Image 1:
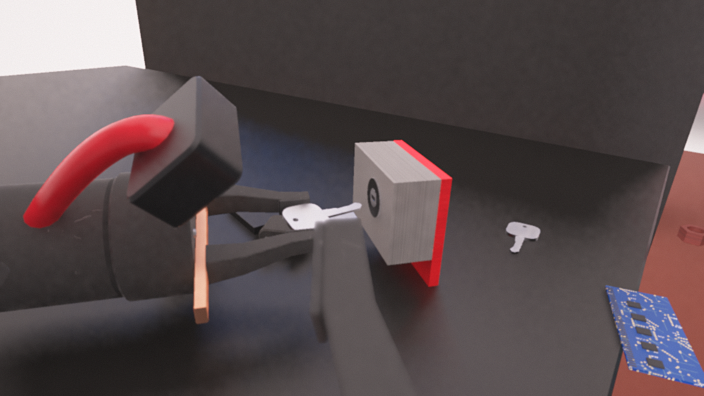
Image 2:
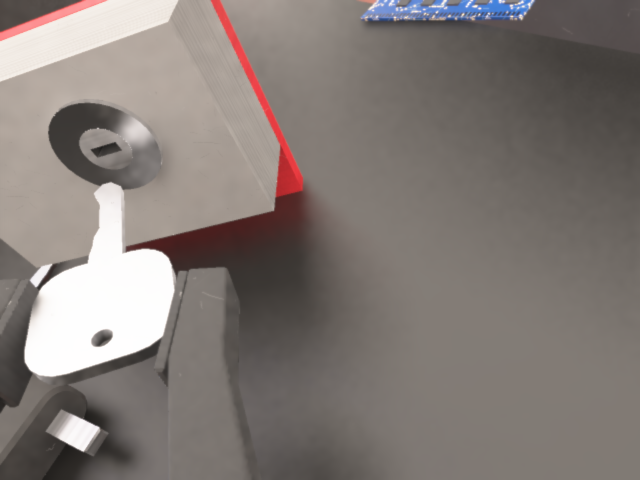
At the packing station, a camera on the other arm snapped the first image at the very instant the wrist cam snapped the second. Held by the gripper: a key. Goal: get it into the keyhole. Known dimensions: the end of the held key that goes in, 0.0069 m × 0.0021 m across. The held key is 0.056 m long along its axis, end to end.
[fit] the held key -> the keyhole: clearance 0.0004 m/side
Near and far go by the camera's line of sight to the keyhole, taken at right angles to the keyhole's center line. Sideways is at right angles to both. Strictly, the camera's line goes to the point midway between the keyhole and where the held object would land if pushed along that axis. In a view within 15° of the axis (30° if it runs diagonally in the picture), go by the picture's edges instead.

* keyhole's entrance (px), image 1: (373, 197)
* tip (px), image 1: (360, 205)
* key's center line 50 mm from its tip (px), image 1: (295, 221)
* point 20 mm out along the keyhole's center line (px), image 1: (345, 200)
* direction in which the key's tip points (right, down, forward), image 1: [0.83, -0.20, 0.53]
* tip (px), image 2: (108, 186)
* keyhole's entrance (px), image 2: (106, 149)
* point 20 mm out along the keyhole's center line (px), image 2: (79, 203)
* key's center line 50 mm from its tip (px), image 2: (105, 341)
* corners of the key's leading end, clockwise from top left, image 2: (102, 184), (110, 182), (114, 189), (105, 191)
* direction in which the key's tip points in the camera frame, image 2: [-0.31, -0.63, 0.71]
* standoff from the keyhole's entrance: 9.0 mm
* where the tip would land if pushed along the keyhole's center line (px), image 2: (118, 164)
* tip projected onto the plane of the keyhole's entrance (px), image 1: (372, 204)
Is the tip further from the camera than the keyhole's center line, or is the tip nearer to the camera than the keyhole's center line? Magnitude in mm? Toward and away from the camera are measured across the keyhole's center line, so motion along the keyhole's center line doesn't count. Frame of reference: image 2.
further, 2.8 mm
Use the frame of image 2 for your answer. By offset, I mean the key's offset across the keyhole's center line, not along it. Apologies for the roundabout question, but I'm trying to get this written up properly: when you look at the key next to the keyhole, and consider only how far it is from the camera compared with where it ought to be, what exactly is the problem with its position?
It's too far from the camera
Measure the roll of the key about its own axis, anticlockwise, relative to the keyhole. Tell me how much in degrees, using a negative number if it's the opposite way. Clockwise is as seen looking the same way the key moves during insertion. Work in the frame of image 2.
-13
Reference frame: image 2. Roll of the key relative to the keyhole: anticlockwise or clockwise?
clockwise
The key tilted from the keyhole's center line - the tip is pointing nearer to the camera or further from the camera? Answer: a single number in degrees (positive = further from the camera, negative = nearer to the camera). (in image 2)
16
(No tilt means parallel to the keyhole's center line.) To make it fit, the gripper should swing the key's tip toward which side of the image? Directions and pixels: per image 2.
Right
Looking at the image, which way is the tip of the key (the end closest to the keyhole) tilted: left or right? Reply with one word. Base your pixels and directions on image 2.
left
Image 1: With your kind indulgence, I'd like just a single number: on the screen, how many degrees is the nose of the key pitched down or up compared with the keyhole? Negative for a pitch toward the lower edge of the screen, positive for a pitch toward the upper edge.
+7°
